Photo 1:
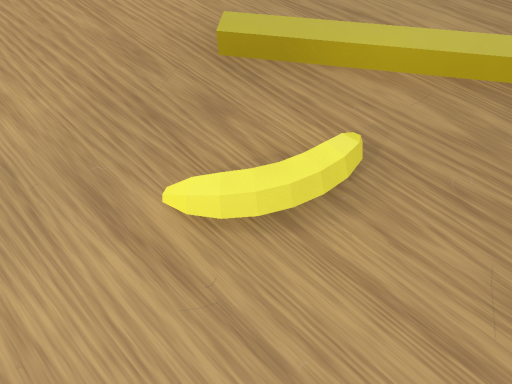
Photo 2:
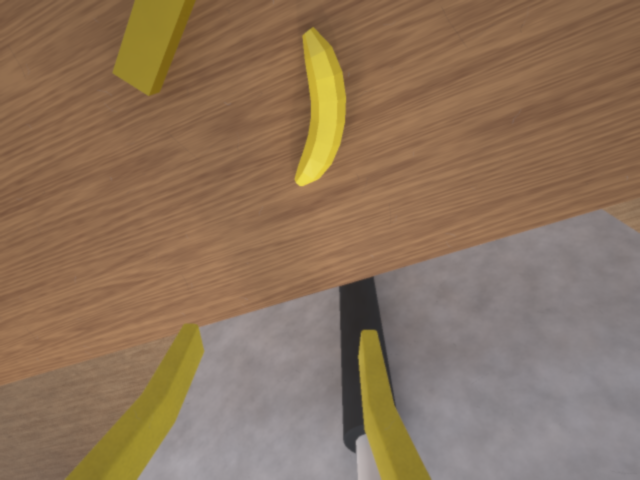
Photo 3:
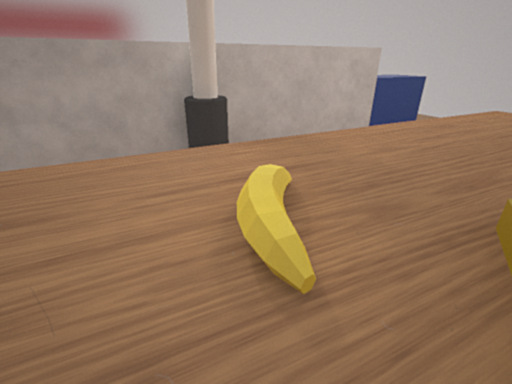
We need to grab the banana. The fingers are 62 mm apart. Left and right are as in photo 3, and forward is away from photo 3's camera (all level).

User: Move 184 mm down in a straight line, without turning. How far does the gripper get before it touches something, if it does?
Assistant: All the way
